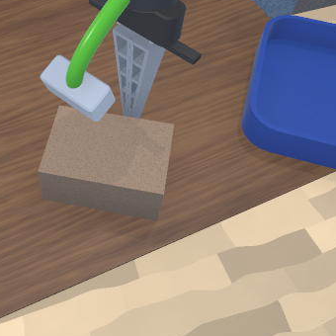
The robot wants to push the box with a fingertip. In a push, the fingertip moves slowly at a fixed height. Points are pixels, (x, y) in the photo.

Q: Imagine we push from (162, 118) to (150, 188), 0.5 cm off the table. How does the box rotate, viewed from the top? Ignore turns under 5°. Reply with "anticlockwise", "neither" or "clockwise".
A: clockwise
